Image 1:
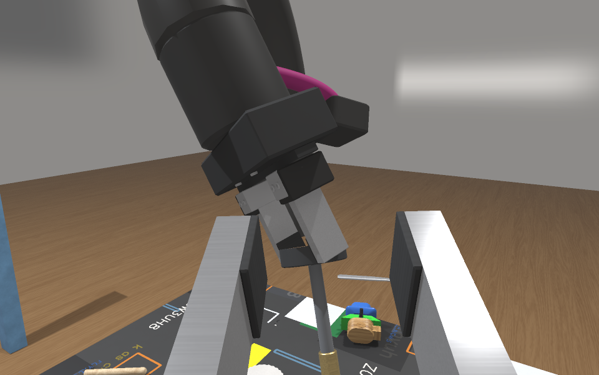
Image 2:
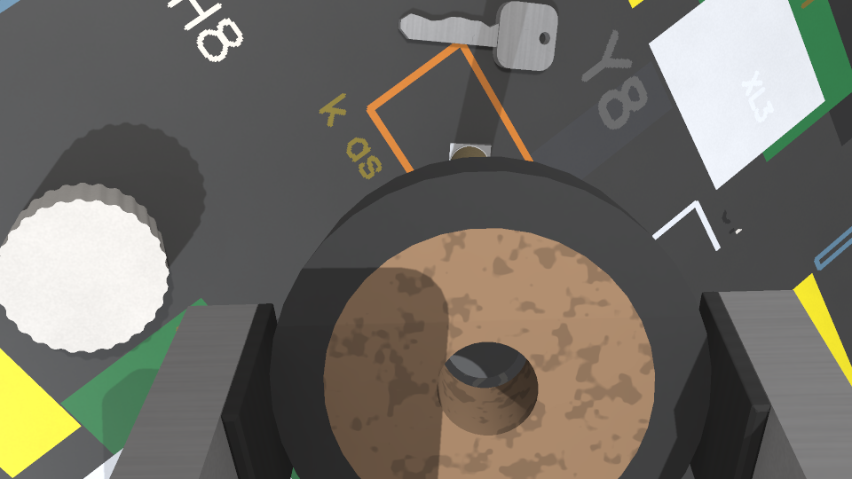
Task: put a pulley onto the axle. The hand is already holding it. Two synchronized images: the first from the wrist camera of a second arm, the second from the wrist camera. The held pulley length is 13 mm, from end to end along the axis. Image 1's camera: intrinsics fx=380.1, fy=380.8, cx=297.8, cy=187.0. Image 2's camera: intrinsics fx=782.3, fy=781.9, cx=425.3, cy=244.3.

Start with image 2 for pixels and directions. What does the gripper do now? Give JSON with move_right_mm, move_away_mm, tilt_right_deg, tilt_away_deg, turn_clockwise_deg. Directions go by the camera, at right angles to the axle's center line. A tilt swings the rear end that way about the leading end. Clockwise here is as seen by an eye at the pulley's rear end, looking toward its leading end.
{"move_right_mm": -0.1, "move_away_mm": 0.0, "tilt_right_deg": 0, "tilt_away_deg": 0, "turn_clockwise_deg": 0}
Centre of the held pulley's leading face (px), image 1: [314, 262]
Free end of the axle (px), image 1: [314, 264]
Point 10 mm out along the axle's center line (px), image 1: [312, 250]
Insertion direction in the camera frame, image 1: [0.14, 0.98, -0.14]
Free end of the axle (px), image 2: [483, 343]
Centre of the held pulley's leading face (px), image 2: [484, 347]
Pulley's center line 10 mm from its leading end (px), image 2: [486, 379]
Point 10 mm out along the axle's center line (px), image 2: [485, 375]
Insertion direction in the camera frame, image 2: [0.04, -0.24, 0.97]
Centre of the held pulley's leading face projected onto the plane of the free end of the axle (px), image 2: [484, 343]
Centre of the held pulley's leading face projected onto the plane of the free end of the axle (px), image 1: [314, 264]
